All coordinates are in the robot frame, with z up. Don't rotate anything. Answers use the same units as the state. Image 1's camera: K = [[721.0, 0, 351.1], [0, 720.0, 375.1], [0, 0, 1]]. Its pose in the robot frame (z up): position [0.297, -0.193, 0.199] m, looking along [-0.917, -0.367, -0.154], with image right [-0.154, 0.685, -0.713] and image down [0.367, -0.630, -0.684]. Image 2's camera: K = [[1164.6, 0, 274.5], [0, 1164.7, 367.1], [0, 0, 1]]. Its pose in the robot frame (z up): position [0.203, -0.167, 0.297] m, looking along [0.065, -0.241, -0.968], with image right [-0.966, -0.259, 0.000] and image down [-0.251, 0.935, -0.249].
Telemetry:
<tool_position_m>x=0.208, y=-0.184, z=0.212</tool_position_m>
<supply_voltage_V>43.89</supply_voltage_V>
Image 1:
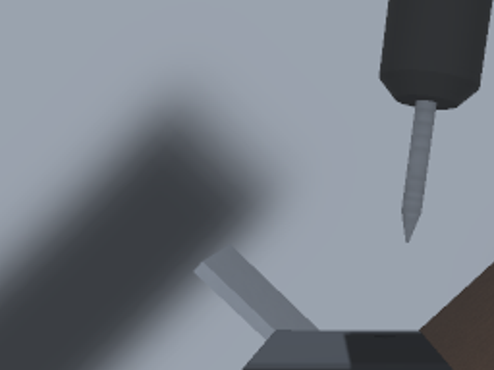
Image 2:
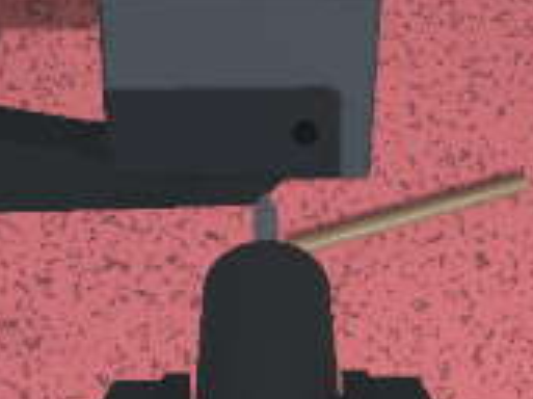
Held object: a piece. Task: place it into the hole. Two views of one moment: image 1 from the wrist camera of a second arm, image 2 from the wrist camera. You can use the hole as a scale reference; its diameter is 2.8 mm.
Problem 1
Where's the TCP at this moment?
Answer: x=0.208, y=-0.184, z=0.212
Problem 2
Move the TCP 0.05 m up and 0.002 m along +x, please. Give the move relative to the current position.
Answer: x=0.002, y=0.000, z=0.050
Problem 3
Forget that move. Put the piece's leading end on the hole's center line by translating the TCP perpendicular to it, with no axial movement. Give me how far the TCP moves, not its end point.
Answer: x=-0.004, y=-0.003, z=0.001
